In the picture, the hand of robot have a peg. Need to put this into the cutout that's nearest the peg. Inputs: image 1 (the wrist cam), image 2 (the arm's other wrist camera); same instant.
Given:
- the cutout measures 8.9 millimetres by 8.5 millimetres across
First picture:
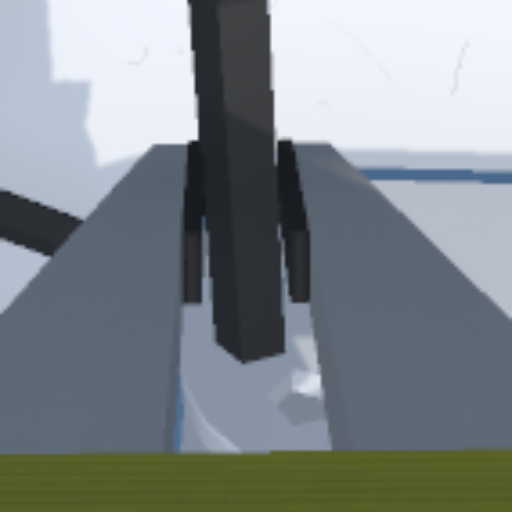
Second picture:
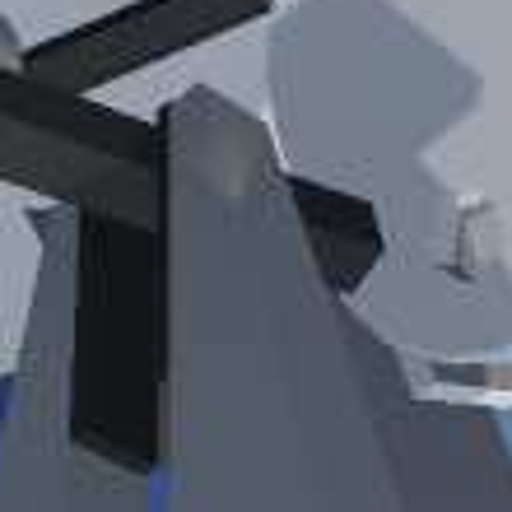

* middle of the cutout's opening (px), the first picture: (305, 396)
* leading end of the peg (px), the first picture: (253, 343)
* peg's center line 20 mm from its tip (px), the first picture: (244, 196)
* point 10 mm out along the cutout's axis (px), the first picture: (309, 339)
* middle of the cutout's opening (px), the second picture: (464, 235)
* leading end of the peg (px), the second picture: (355, 249)
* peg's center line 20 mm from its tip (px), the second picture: (179, 190)
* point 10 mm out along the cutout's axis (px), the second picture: (396, 219)
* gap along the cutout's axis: 7.8 mm
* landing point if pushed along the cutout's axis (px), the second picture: (409, 260)
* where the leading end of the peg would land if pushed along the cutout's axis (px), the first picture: (252, 388)
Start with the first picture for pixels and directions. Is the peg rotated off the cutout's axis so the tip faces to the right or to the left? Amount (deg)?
4° right
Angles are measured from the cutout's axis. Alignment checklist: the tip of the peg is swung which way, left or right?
right
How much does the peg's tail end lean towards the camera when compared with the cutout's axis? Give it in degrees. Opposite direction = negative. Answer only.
-9
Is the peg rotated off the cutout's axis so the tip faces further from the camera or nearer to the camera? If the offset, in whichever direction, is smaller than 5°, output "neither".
nearer
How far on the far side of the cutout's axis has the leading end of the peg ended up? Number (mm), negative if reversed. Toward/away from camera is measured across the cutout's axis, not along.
+0.8
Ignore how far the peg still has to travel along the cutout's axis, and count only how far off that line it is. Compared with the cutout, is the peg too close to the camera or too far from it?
Too far
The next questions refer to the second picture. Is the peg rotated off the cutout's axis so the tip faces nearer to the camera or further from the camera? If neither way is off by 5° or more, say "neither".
nearer
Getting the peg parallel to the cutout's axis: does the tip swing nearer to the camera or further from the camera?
further
